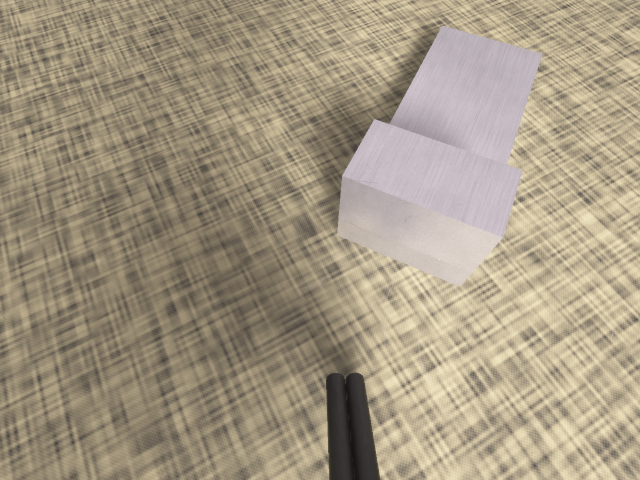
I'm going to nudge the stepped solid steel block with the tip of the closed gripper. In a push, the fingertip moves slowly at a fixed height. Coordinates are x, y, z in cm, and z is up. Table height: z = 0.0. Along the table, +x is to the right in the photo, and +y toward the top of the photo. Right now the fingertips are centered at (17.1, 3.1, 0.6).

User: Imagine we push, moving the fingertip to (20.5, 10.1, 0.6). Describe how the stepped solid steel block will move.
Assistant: It slides along with almost no turn.

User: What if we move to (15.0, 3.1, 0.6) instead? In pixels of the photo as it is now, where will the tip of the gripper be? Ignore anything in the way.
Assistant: (287, 381)

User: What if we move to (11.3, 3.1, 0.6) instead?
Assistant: (189, 381)

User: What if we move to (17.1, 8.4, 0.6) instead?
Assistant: (341, 254)

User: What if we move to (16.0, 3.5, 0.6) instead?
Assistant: (315, 368)
